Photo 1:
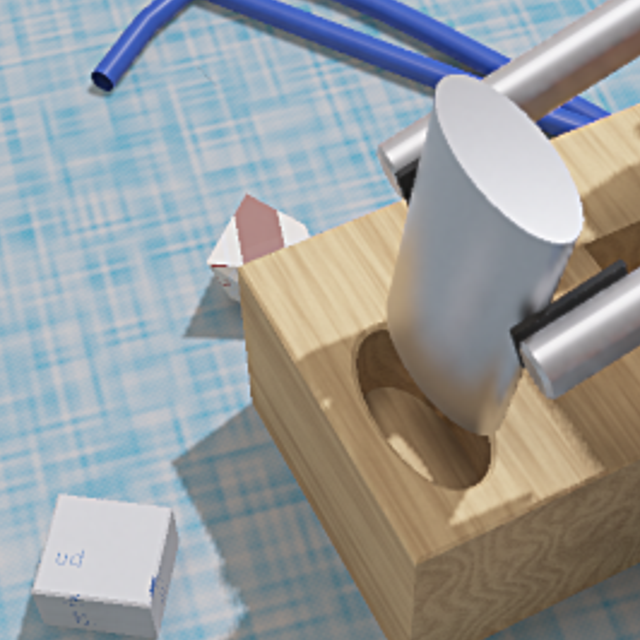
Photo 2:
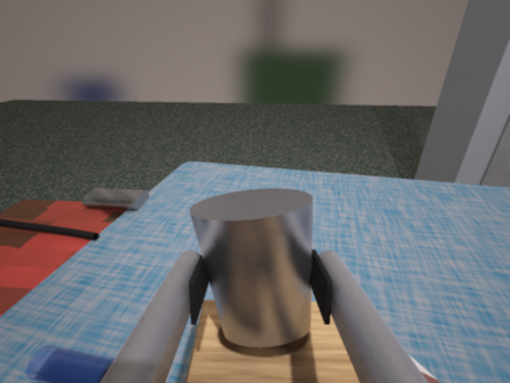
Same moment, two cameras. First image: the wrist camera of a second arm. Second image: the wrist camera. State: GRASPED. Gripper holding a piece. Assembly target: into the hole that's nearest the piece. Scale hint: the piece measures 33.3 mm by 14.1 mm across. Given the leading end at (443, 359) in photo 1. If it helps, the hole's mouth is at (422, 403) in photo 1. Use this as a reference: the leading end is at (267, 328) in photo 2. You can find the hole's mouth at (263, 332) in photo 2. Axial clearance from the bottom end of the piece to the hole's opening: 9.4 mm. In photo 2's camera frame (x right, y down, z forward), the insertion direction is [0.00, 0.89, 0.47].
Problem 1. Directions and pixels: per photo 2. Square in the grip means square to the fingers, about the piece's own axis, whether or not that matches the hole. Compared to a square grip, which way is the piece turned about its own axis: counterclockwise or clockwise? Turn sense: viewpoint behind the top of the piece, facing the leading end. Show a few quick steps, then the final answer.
Across its leading end, its midline runs from (224, 331) to (309, 324)
Square in the fingers, that would run from (224, 330) to (309, 325)
So it's rolled about 2° counterclockwise
Answer: Counterclockwise

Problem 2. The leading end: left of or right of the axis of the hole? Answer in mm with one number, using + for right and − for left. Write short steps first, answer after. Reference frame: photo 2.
Leading end at (267, 328), hole at (263, 332)
Gap along the axis ≈ 9.4 mm
Pushed straight in, it lands at (266, 343)
Its miss has a component of 3.7 px right
Scale that way ≈ 2.49 px/mm
Offset = 3.7 / 2.49 = 1.5 mm
Answer: 1.5

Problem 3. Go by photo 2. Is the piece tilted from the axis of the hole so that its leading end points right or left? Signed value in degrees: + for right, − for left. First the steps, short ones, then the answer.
Leading end at (267, 328)
50 mm back along its center line: (253, 225)
If it were straight, that would be at (270, 216)
The difference has a component of 16.8 px left
At about 3.48 px/mm, that's 16.8 / 3.48 = 4.8 mm
Its top leans asin(4.8 / 50) = 6° that way, so its leading end points right
Answer: 6

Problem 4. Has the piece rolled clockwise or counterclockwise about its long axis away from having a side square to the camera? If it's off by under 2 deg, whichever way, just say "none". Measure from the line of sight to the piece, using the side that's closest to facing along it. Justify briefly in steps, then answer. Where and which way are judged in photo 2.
Across its leading end, its midline runs from (224, 331) to (309, 324)
Square to the camera, that would run from (224, 334) to (309, 322)
So it's rolled about 3° clockwise
Answer: Clockwise

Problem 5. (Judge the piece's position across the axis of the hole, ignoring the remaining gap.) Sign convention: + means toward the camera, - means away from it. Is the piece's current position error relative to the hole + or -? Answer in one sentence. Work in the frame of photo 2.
The error is +.

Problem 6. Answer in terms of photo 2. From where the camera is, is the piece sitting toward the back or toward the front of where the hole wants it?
front

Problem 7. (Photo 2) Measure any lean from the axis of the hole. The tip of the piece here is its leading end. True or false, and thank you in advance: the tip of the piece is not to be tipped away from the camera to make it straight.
True

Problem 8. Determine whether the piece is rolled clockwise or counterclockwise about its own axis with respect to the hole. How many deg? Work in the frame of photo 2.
Counterclockwise, 3 deg
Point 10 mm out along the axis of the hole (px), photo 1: (424, 372)
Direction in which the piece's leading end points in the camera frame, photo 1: [-0.09, 0.50, 0.86]
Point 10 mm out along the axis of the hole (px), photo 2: (263, 316)
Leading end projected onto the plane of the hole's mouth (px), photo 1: (441, 388)
